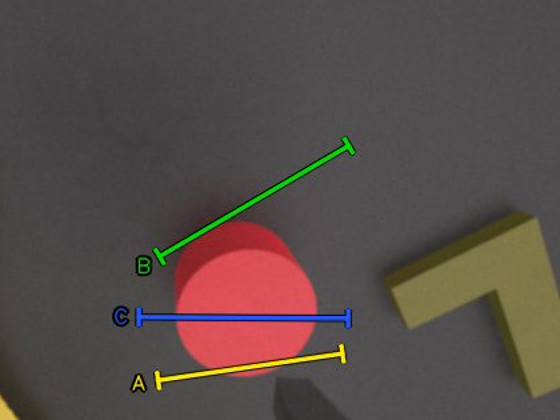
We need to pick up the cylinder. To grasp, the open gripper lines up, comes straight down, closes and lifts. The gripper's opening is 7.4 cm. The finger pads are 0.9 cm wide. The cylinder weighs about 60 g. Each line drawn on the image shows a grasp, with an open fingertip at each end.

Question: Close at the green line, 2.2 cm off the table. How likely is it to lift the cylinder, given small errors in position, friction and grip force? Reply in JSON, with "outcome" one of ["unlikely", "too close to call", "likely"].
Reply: {"outcome": "unlikely"}
